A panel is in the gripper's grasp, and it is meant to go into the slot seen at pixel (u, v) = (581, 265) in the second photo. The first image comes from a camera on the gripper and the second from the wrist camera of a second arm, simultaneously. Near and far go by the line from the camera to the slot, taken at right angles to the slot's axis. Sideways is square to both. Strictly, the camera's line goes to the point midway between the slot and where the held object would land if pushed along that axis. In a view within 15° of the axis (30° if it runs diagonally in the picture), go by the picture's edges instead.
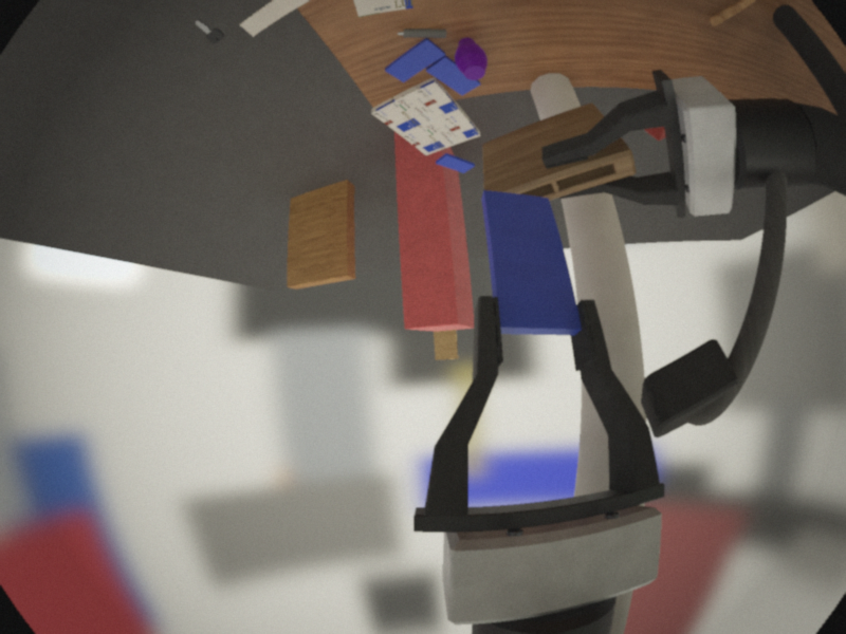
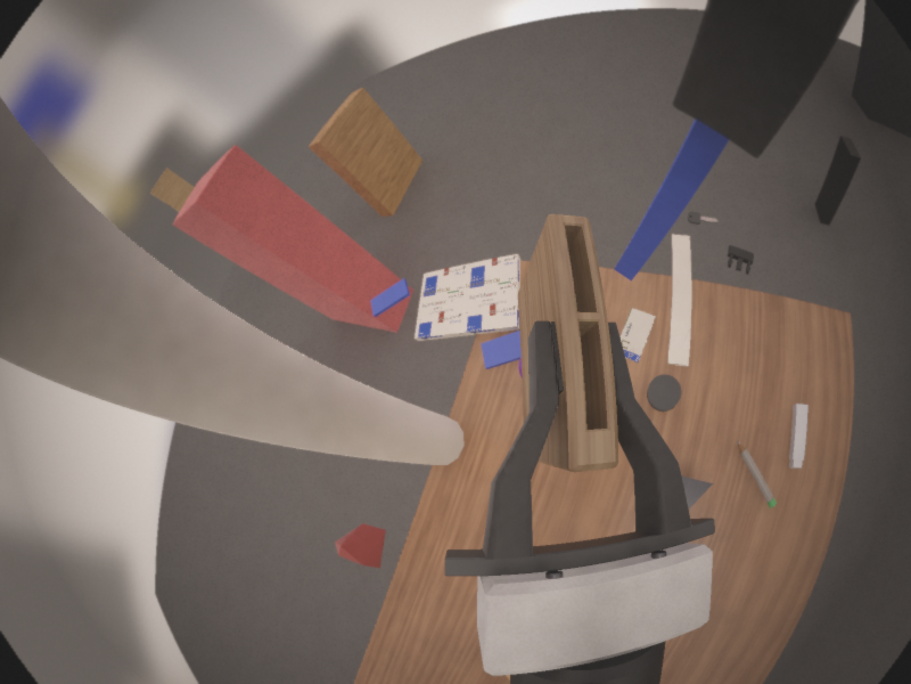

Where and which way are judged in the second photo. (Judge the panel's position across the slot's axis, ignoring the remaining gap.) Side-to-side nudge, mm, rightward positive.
-11.4 mm

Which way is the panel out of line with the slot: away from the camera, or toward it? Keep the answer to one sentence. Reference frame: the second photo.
It is out of line away from the camera.

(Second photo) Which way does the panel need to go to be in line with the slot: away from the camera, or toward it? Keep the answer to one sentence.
It needs to go toward the camera.

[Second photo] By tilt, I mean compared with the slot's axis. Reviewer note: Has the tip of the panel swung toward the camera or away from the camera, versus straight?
The tip has swung 6° away from the camera.

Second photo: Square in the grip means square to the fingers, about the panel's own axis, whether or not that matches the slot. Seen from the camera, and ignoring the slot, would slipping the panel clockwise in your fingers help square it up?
No

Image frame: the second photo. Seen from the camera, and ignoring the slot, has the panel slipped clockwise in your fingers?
Yes

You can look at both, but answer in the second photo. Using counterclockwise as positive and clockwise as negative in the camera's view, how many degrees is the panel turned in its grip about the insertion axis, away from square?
-2°

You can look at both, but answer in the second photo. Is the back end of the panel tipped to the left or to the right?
left

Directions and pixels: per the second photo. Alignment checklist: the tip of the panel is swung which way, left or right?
right

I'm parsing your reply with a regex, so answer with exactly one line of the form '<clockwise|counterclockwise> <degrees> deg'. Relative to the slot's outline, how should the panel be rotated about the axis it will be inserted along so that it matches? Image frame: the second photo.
counterclockwise 38 deg

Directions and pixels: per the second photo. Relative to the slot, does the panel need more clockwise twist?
No.

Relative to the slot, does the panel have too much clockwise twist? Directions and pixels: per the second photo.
Yes.
